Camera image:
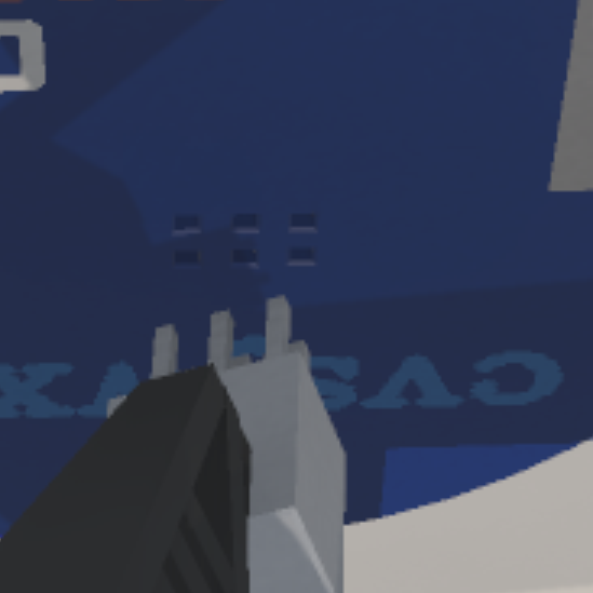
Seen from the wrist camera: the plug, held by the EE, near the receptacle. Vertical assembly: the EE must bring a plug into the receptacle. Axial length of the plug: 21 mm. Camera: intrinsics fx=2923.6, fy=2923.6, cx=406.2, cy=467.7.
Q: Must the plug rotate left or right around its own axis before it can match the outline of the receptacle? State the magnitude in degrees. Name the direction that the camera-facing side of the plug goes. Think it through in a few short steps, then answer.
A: Across its tip, its midline runs from [169, 357] to [297, 324]
Matched to the receptacle, that would run from [164, 338] to [300, 342]
So it's rolled about 20° left
=> 20° right
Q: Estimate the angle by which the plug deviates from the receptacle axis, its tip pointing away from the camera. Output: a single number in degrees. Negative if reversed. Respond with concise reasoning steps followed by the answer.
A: If it were straight, the plug would be seen about 55° from end-on
It's seen about 39° from end-on
Its rear end leans 55 - 39 = 16° toward the camera, so its tip points away from the camera
=> 16
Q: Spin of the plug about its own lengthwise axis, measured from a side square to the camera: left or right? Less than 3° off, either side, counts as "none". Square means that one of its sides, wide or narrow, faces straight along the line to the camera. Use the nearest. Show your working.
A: Across its tip, its midline runs from [169, 357] to [297, 324]
Square to the camera, that would run from [164, 336] to [300, 345]
So it's rolled about 23° left
=> Left
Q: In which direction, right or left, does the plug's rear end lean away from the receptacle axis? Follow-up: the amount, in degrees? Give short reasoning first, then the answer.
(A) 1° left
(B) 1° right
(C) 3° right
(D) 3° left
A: Tip at [232, 340]
10 mm back along its center line: [226, 450]
If it were straight, that would be at [239, 483]
The difference has a component of 11.4 px left
At about 17.54 px/mm, that's 11.4 / 17.54 = 0.6 mm
Its rear end leans asin(0.6 / 10) = 3° that way, so its tip points right
=> D
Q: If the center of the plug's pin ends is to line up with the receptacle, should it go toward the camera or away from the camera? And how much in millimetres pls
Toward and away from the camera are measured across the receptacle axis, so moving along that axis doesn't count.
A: 0.1 mm away
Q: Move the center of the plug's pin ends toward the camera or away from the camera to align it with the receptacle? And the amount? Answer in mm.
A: 0.1 mm away
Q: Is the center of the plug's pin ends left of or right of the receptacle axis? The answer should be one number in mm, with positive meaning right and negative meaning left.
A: -1.0
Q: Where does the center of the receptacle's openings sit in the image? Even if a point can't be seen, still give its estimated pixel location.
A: [244, 241]
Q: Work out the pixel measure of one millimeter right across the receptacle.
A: 16.5
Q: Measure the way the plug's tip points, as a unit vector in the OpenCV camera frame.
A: [-0.01, -0.66, 0.75]
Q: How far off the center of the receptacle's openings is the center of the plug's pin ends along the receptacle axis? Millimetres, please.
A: 7.4 mm
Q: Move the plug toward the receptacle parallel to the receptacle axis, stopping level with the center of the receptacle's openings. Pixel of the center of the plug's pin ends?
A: [228, 241]
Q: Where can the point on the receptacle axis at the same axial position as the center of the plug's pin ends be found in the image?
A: [249, 340]
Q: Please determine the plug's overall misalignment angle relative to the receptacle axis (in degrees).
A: 17
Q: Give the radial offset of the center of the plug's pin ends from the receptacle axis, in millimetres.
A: 1.0
